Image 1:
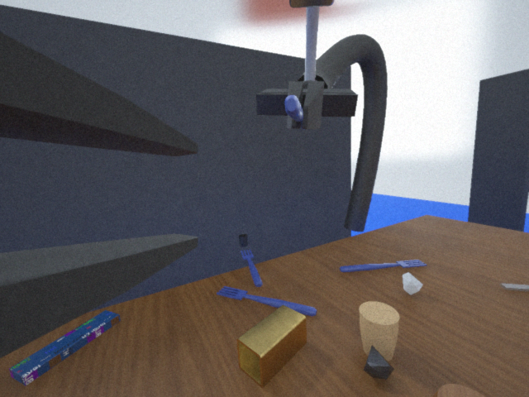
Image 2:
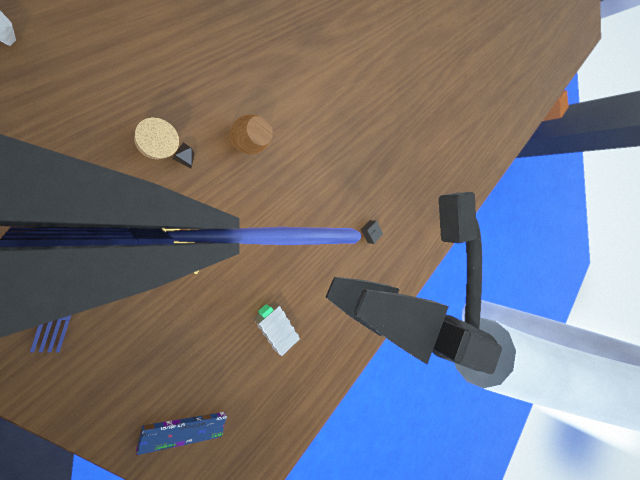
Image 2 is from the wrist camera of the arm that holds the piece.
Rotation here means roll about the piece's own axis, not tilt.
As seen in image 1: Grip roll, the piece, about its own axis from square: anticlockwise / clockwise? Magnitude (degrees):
Anticlockwise, 12°
